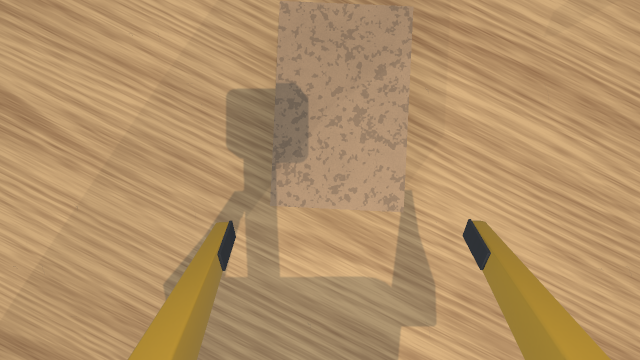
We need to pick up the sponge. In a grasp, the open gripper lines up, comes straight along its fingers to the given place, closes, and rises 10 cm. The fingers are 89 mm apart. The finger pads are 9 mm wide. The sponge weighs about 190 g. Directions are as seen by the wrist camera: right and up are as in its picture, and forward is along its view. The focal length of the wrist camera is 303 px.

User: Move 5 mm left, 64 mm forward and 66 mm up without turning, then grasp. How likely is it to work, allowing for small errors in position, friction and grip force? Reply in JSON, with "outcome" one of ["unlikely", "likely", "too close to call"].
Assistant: {"outcome": "likely"}
